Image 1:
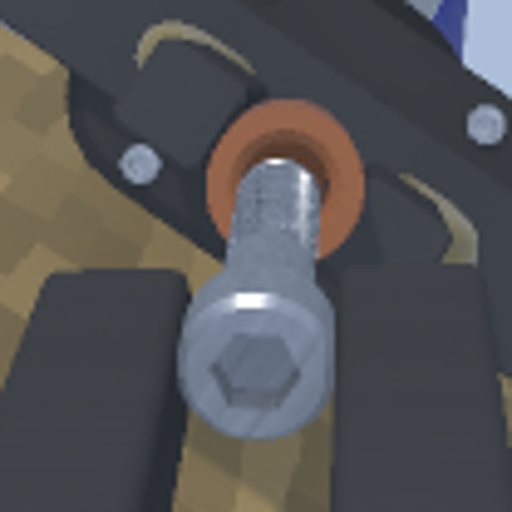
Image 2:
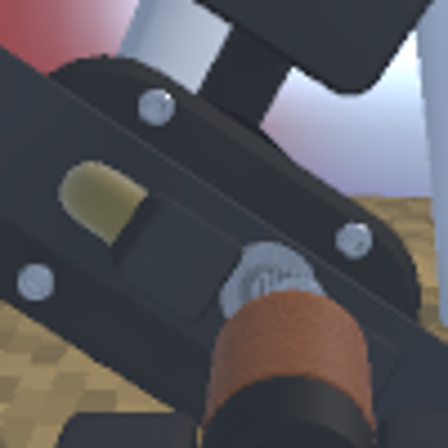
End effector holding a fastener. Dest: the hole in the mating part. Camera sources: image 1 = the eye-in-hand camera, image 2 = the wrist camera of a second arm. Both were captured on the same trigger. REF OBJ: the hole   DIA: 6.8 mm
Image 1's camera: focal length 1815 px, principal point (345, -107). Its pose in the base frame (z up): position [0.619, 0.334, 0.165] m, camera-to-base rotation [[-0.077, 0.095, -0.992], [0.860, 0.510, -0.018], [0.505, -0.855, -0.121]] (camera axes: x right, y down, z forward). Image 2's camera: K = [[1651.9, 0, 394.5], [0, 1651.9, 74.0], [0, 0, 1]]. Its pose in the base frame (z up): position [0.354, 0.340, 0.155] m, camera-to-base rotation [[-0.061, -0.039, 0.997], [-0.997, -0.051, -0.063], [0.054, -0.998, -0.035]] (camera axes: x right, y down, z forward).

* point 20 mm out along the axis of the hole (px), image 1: (282, 212)
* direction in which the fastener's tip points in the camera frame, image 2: [0.19, -0.05, -0.98]
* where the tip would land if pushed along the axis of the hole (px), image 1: (281, 184)
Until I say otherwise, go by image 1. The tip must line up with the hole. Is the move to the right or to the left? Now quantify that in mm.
0 mm
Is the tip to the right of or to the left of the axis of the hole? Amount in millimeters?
0 mm
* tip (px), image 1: (279, 197)
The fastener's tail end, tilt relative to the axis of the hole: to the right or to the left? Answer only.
left
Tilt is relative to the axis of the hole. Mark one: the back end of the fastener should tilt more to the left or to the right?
right
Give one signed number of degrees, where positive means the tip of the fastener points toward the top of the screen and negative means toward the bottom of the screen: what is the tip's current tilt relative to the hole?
18
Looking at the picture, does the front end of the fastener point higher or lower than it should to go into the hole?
higher
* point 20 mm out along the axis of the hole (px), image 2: (293, 273)
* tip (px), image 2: (296, 311)
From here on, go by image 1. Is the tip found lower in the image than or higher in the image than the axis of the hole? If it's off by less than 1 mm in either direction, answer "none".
none
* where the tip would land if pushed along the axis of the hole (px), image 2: (295, 362)
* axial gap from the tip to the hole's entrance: 11 mm
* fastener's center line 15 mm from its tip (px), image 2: (275, 296)
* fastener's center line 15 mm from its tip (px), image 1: (266, 292)
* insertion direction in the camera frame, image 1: [-0.02, 0.07, 1.00]
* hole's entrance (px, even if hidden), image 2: (290, 362)
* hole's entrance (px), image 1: (285, 186)
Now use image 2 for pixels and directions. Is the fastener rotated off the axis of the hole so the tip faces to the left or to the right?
right
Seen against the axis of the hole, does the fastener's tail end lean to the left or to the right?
left
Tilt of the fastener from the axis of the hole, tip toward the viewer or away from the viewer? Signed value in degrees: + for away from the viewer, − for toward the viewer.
-17
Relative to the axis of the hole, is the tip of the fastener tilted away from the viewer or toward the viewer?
toward
